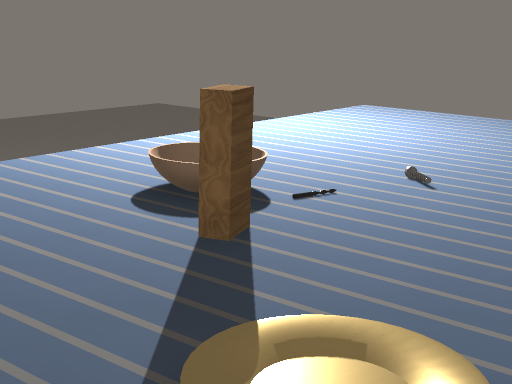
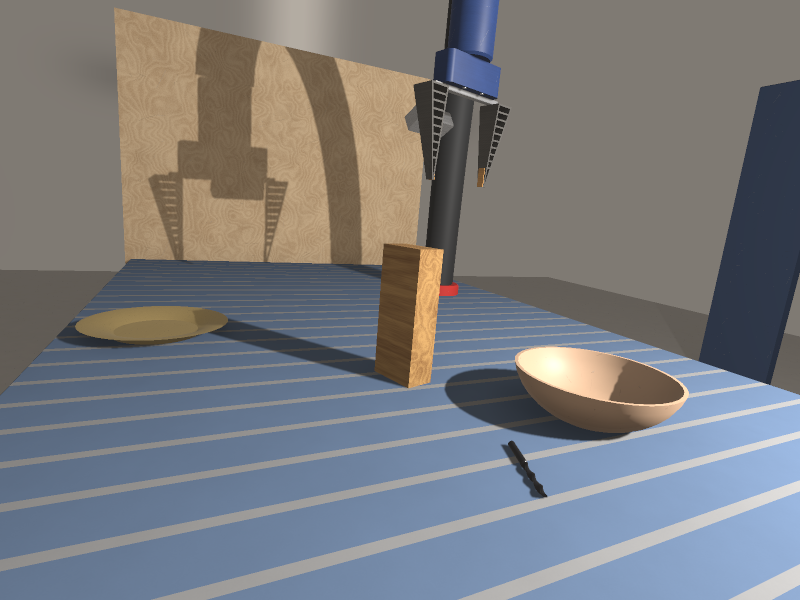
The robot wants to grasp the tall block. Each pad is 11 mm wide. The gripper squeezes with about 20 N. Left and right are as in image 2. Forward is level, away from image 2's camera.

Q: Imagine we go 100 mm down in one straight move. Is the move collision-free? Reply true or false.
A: true
